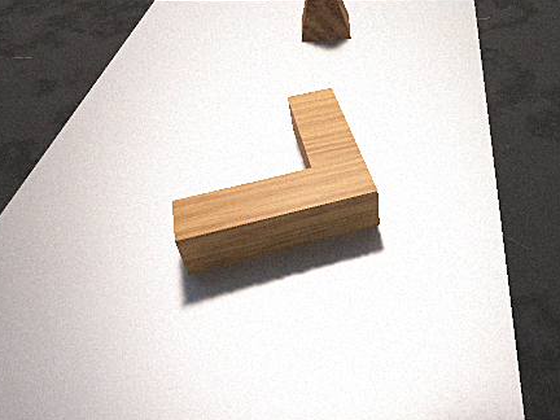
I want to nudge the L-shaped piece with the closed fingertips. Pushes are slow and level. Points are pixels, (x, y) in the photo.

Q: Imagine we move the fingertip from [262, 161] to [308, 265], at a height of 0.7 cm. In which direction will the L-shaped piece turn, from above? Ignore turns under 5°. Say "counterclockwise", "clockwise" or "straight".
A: counterclockwise
